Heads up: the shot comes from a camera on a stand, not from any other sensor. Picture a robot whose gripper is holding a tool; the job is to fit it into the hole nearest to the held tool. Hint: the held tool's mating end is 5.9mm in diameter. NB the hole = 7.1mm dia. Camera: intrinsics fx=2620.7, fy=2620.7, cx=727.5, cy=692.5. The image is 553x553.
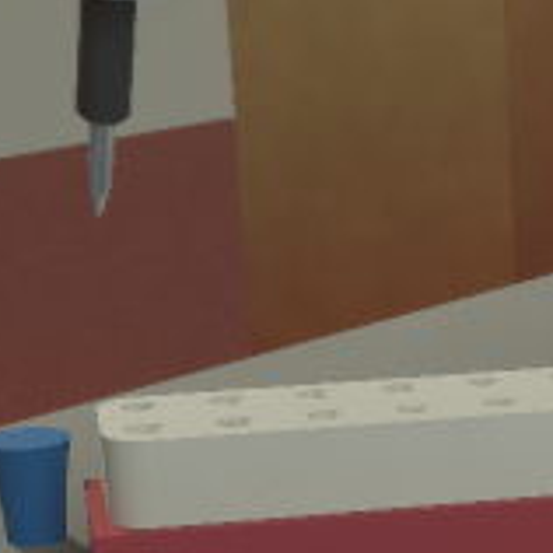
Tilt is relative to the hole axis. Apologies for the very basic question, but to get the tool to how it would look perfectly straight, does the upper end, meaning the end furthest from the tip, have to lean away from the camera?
Yes

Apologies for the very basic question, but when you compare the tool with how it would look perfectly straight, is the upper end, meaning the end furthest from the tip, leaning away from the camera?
No

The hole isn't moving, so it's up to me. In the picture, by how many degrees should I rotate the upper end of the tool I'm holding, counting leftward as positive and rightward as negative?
7°

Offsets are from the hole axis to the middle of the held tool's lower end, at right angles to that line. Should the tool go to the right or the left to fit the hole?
It should go to the right.

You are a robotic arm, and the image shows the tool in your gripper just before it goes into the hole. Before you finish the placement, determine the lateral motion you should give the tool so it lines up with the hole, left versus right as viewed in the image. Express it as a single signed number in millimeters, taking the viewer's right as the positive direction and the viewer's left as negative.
+7 mm
